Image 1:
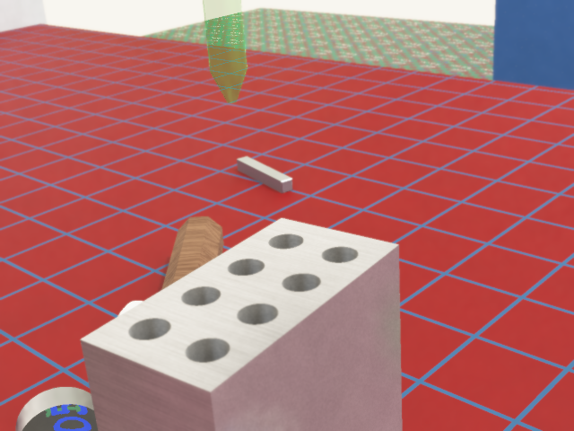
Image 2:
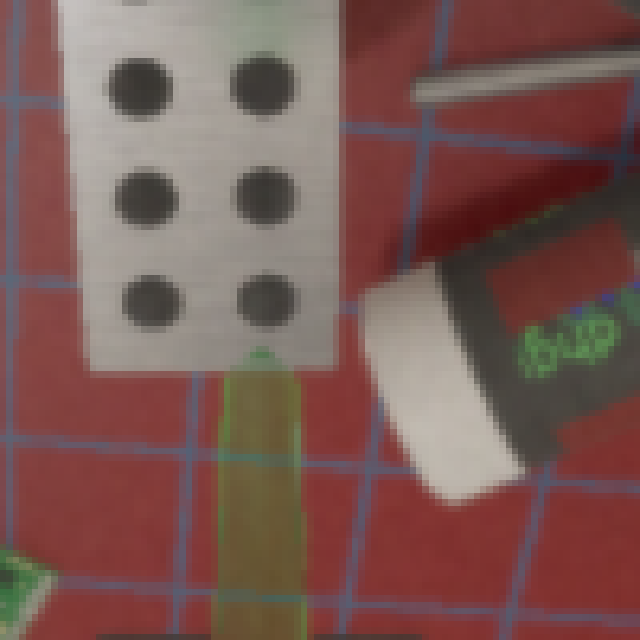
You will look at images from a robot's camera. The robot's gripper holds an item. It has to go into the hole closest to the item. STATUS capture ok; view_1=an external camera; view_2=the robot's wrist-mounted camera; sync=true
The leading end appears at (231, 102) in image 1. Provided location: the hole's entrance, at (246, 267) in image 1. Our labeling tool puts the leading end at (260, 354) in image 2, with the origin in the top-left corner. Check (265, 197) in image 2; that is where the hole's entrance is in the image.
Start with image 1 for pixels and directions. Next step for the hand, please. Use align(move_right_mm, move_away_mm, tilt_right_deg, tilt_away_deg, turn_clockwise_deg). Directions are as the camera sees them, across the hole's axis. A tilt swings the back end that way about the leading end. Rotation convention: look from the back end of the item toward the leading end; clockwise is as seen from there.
align(-0.5, 0.5, 0, 0, 0)
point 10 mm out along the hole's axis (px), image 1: (242, 230)
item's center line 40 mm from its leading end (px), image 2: (260, 577)
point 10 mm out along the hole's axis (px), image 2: (265, 229)
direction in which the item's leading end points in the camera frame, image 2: [0.00, -0.56, 0.83]
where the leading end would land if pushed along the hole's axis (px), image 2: (260, 197)
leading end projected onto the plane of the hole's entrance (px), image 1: (248, 267)
